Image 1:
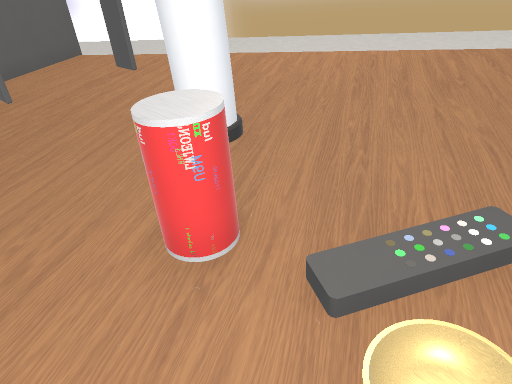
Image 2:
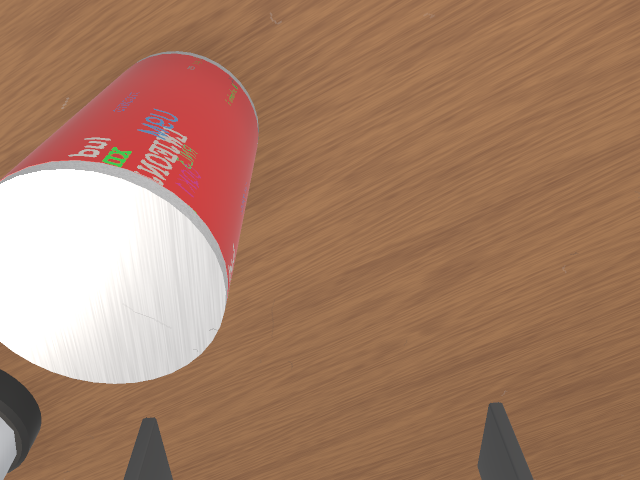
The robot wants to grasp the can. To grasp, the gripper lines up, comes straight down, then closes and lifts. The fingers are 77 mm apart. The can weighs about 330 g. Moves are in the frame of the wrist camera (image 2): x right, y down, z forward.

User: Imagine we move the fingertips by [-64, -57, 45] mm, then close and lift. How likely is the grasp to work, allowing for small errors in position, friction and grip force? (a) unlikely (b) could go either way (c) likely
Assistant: b

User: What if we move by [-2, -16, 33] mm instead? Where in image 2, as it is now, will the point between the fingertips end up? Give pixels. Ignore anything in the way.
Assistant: [316, 346]

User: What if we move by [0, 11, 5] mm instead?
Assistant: [324, 476]

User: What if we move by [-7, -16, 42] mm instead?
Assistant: [301, 343]
